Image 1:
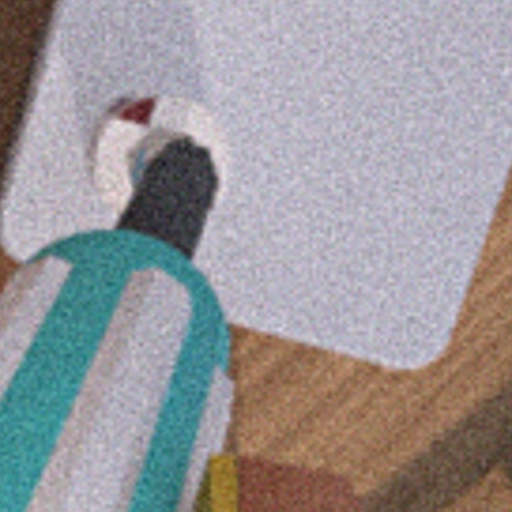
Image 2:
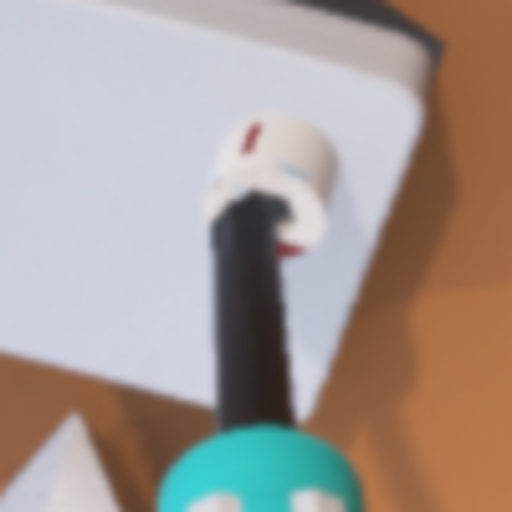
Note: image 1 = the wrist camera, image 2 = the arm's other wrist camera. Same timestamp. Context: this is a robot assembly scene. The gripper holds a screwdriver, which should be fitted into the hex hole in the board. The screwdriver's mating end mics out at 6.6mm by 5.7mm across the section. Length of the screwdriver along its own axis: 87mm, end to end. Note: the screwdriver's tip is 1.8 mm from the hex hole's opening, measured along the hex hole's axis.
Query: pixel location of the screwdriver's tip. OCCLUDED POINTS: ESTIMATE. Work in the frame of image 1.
(184, 172)
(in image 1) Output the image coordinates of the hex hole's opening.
(163, 164)
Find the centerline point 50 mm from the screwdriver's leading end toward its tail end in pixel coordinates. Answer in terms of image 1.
(89, 393)
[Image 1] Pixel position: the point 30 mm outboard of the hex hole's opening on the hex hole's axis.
(216, 213)
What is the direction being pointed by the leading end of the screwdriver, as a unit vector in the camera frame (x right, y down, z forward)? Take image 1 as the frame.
[0.20, -0.40, 0.89]
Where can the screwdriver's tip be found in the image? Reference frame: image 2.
(243, 222)
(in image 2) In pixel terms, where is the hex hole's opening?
(264, 214)
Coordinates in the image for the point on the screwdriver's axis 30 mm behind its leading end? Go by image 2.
(255, 413)
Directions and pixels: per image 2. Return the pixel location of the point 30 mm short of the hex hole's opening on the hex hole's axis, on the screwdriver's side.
(195, 442)
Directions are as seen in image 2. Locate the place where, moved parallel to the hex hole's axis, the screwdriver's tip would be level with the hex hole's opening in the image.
(247, 210)
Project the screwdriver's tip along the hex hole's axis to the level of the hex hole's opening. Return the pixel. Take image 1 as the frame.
(181, 169)
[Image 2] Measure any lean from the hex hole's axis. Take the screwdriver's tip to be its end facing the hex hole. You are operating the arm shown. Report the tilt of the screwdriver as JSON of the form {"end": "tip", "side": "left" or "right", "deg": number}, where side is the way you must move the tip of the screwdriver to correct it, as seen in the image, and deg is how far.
{"end": "tip", "side": "right", "deg": 11}
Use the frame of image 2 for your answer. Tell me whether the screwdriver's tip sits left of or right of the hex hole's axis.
Left
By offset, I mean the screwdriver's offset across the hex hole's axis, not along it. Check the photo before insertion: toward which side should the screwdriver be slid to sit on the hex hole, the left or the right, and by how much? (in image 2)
The right, 1.7 mm
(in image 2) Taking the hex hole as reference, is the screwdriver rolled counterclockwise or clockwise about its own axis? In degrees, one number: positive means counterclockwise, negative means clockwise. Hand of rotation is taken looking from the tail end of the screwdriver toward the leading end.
5
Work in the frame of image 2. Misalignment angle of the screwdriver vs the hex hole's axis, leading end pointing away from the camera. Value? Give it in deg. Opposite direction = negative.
13
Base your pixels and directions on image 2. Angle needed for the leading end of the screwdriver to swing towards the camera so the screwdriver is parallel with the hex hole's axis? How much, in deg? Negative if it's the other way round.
13
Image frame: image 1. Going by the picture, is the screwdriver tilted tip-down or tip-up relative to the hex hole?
tip-up
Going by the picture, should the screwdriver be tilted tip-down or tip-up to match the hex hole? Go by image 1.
tip-down
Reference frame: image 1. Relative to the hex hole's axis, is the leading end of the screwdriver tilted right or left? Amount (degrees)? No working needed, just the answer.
Right, 14°
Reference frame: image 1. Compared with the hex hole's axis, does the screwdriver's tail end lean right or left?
Left
